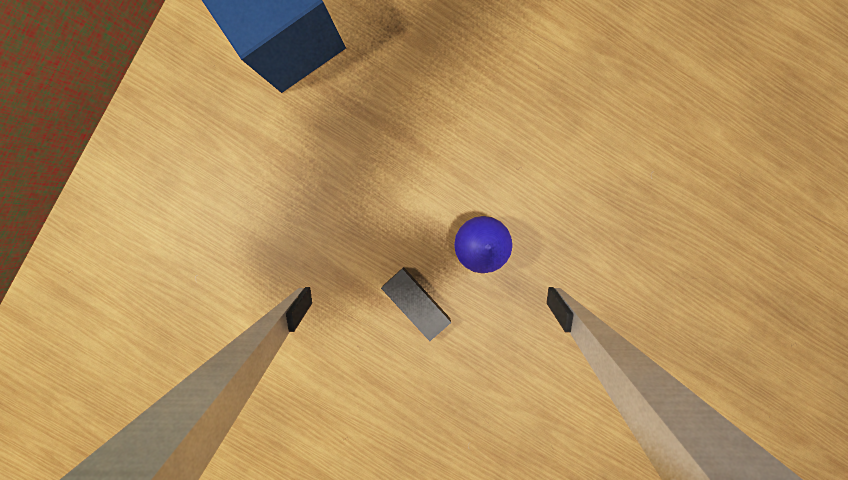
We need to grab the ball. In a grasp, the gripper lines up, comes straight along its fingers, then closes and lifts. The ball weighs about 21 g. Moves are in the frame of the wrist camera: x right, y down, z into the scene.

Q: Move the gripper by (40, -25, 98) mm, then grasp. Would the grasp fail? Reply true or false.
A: false

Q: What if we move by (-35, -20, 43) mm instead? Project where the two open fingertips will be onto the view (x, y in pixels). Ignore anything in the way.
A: (274, 248) and (458, 248)

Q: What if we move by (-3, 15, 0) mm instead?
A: (304, 329) and (539, 329)
